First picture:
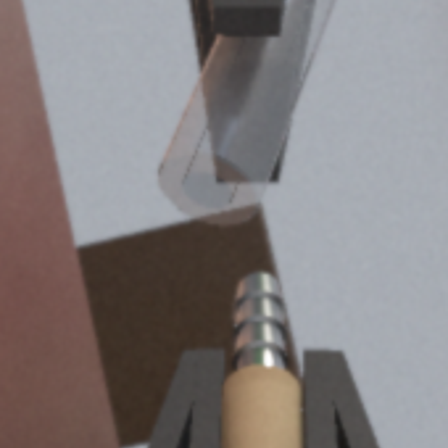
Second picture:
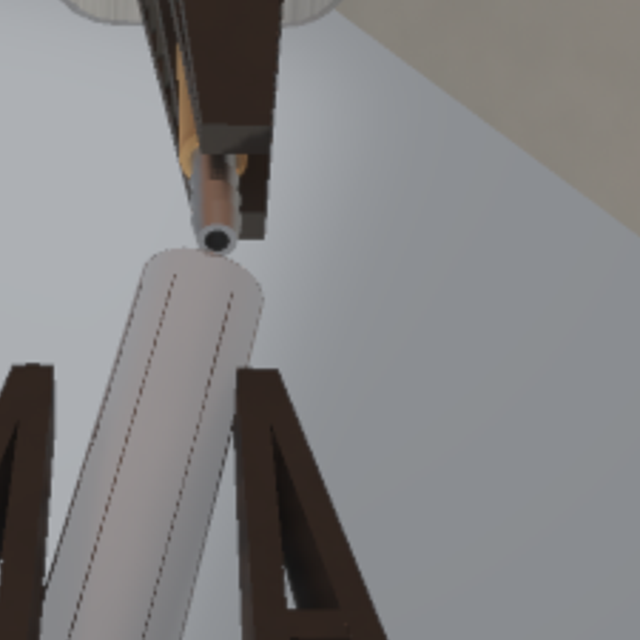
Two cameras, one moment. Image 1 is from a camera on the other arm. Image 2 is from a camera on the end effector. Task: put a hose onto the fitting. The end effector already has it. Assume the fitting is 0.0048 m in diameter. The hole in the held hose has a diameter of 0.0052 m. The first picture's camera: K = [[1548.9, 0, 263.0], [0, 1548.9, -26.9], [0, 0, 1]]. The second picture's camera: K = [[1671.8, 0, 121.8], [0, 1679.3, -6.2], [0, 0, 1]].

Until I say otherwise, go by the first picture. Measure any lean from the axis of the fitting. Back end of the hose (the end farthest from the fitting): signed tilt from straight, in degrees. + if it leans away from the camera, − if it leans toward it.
-14°
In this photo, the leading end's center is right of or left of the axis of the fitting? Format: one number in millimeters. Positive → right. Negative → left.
-4.9
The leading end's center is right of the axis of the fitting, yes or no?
no
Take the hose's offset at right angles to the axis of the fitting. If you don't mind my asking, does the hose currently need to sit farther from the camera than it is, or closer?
farther
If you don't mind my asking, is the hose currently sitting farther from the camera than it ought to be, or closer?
closer
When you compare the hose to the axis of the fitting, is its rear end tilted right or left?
right
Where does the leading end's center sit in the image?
[207, 190]
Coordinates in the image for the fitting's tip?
[259, 289]
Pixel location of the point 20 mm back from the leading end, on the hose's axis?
[263, 54]
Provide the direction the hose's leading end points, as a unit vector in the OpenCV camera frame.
[-0.28, 0.63, -0.72]
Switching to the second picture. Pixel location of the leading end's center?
[203, 285]
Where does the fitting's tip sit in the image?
[217, 240]
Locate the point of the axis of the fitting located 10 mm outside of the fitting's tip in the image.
[220, 309]
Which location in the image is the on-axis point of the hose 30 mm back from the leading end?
[110, 621]
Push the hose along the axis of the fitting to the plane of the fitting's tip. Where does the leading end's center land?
[200, 196]
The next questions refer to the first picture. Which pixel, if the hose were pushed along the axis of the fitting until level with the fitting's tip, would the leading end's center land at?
[205, 275]
